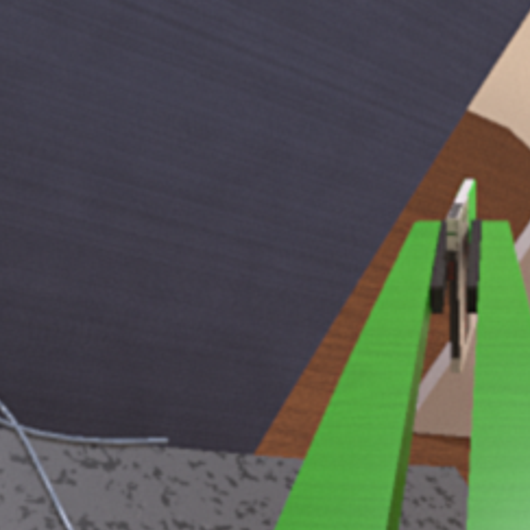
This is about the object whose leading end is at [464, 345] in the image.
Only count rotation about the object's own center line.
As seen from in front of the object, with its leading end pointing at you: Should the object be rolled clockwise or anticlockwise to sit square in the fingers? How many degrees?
6° clockwise
